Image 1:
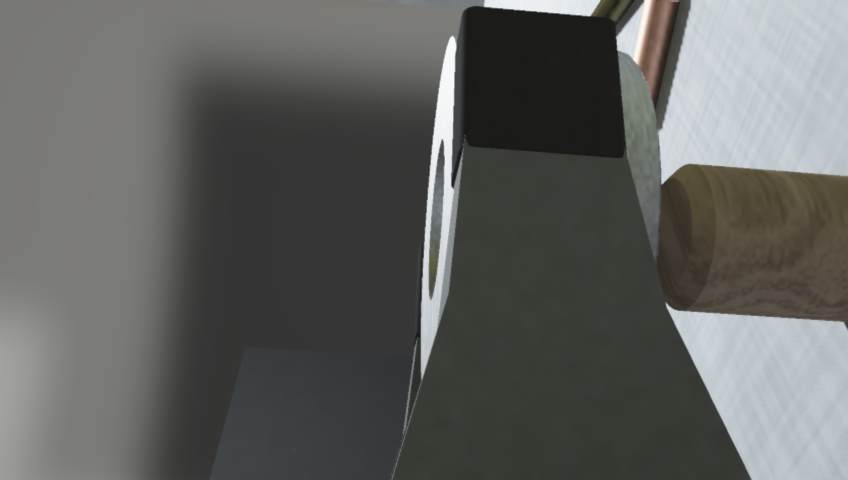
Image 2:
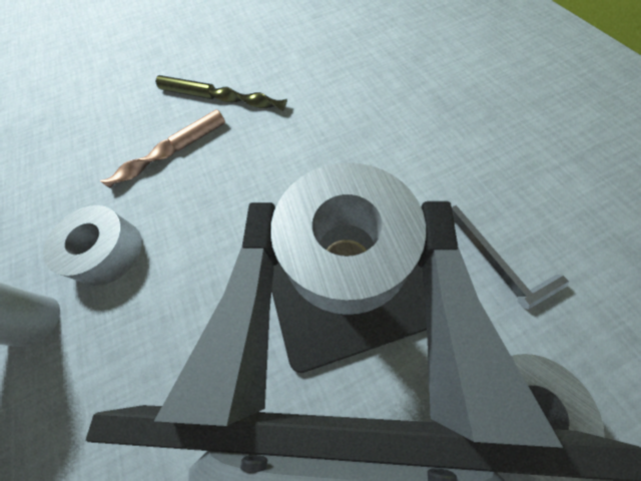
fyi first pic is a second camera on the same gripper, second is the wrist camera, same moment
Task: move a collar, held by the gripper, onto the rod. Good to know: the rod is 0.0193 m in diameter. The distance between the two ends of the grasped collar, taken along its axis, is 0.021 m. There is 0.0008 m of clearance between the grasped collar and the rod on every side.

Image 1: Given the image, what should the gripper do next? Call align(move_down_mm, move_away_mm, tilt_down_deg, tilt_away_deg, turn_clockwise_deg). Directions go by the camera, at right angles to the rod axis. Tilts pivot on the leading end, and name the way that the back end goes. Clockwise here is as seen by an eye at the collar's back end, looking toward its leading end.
align(0.0, 0.0, 0, 0, 0)
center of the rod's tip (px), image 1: [666, 236]
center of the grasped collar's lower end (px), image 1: [594, 231]
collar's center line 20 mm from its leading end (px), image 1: [441, 220]
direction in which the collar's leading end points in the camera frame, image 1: [1.00, 0.07, 0.05]
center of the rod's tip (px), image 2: [346, 260]
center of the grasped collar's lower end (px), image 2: [346, 250]
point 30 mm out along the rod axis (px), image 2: [346, 224]
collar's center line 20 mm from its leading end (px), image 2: [346, 224]
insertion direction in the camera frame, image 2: [0.08, 0.42, 0.91]
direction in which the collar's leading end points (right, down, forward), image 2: [0.08, 0.42, 0.91]
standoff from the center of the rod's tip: 9.7 mm
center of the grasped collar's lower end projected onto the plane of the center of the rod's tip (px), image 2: [346, 260]
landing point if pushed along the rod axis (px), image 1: [666, 236]
